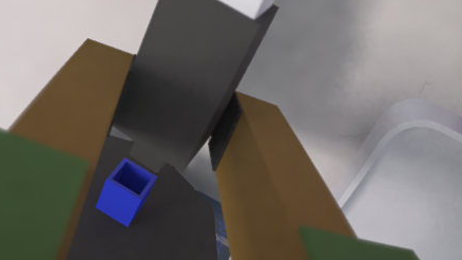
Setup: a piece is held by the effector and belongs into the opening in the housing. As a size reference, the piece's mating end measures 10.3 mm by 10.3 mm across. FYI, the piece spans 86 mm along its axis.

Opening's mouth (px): (132, 178)
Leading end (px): (150, 156)
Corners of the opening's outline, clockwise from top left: (126, 161), (152, 176), (139, 195), (111, 178)
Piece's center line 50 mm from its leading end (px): (217, 14)
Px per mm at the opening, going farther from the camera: 2.1
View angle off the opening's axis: 44°
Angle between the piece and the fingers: 77°
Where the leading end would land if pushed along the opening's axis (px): (136, 187)

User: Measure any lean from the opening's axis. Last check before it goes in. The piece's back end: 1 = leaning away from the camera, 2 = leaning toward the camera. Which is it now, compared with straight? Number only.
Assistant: 1

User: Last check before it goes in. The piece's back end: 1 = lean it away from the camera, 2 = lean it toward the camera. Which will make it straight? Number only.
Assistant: 2

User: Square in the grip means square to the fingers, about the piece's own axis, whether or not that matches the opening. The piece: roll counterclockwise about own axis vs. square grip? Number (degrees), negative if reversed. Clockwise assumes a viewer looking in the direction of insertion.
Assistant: -22

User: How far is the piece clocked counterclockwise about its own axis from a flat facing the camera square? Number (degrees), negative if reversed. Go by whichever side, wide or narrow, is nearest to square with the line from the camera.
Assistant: -12

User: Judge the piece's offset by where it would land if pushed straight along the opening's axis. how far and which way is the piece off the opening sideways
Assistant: 2 mm right

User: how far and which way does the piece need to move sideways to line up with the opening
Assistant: 2 mm left

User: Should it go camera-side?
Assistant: No.
